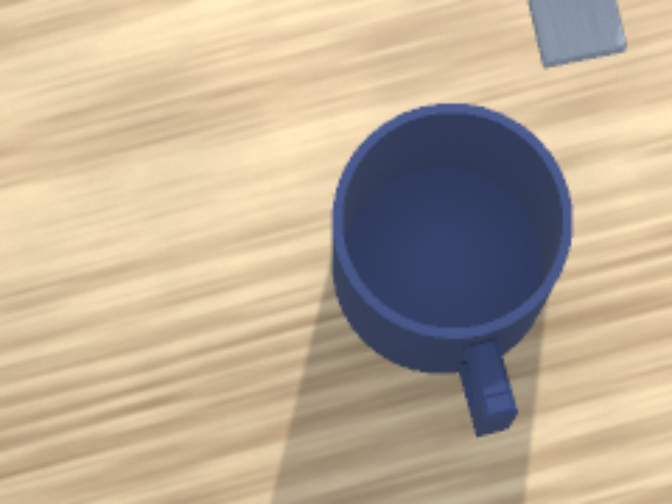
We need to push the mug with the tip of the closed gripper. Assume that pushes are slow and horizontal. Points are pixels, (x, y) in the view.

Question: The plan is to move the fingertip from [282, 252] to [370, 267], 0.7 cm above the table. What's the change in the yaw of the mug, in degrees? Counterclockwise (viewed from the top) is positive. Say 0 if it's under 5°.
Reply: 0
